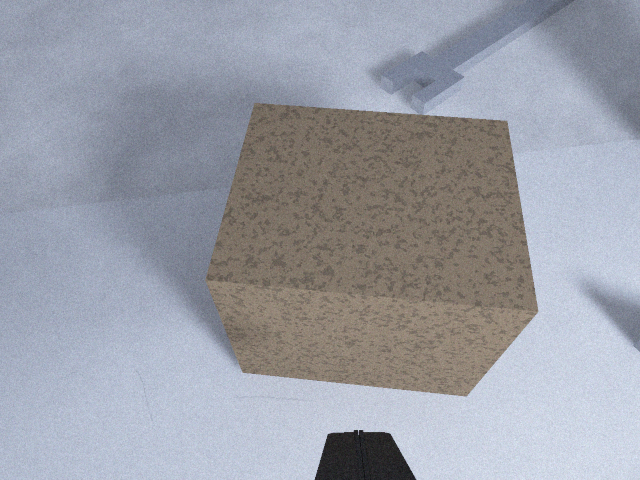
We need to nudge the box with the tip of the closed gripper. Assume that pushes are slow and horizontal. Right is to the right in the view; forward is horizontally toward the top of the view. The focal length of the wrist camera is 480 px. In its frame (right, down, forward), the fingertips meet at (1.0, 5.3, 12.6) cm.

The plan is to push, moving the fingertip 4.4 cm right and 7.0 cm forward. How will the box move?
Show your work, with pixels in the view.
The push goes from (358, 442) to (476, 226).
In the view, it goes mostly up.
The center of mass is at (365, 256). Projected to the push's height, it's at (372, 204).
The push's line passes right of the center of mass.
Pushing up, right of the center of mass, turns it counterclockwise.
Answer: It slides, and turns counterclockwise by about 30° (seen from above).
